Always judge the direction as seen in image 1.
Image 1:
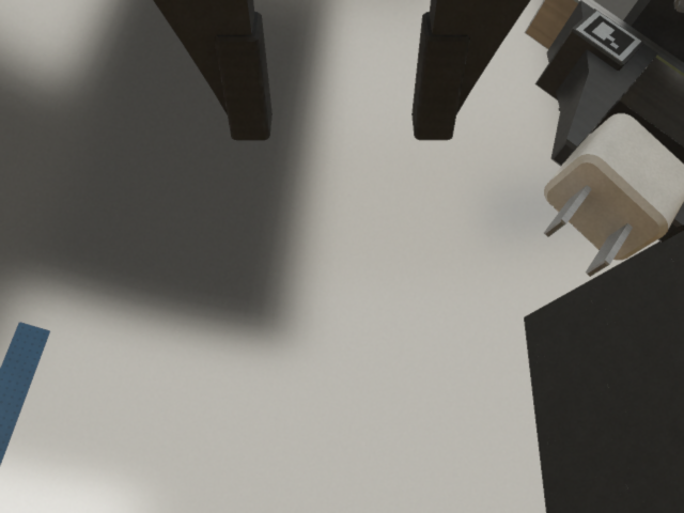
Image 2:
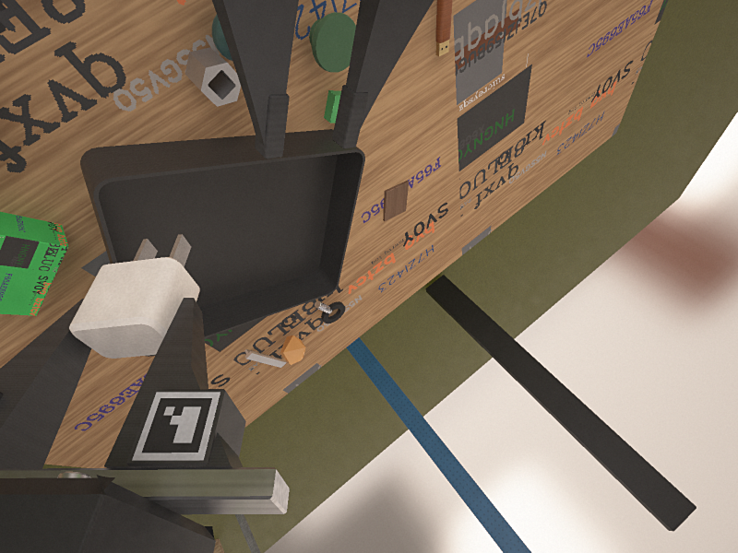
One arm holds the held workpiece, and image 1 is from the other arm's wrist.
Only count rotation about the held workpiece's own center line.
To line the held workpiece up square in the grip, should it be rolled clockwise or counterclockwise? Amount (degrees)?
Counterclockwise, 8 degrees
